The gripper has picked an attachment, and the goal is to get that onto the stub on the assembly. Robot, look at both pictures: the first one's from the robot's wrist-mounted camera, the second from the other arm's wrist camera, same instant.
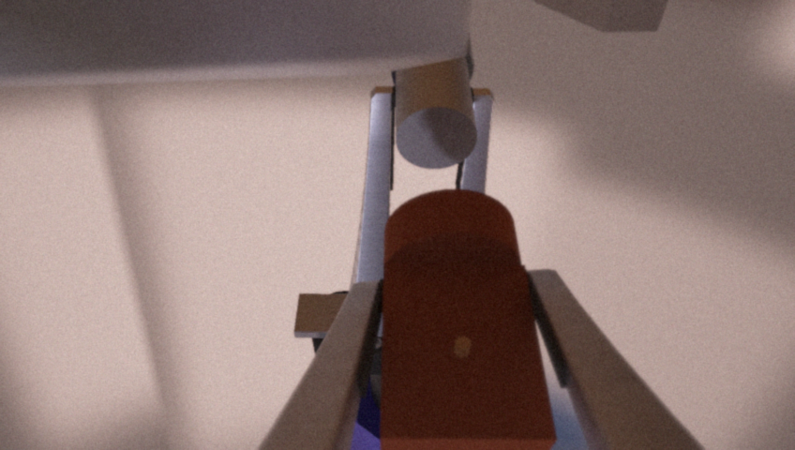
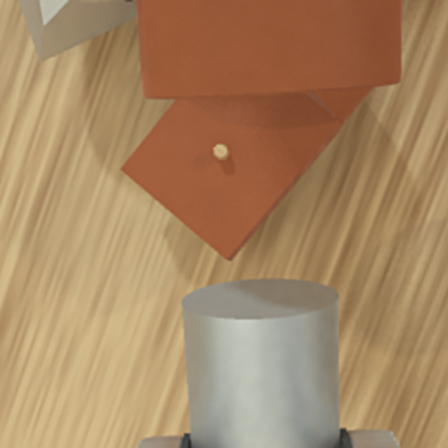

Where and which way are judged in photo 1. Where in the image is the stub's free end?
[436, 139]

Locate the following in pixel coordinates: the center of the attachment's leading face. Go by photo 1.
[449, 232]

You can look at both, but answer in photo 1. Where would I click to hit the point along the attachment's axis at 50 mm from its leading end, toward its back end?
[465, 441]

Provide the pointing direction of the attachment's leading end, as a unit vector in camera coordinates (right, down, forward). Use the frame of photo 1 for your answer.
[0.00, -0.76, 0.64]

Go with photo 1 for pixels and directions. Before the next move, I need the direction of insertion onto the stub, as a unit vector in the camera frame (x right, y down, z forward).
[0.00, -0.76, 0.64]

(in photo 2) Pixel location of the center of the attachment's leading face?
[270, 90]

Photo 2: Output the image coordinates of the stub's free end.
[259, 297]

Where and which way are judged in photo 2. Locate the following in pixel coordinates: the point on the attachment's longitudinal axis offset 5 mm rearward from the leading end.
[268, 47]

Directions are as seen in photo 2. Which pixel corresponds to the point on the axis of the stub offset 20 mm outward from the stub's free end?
[253, 151]

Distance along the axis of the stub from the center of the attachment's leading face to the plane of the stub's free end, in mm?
27.8 mm

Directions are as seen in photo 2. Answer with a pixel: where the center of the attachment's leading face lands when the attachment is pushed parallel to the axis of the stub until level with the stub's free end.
[277, 307]

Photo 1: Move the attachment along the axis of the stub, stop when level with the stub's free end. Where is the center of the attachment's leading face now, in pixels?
[443, 155]

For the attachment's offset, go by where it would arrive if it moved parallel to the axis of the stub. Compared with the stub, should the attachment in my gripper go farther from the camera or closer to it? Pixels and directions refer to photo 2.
It should go farther from the camera.

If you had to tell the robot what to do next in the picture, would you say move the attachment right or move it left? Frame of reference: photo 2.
I'd say move it left.

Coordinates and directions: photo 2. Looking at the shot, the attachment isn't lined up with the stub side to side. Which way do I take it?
Left

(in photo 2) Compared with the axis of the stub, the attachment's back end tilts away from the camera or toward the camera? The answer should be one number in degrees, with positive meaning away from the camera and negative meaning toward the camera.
0
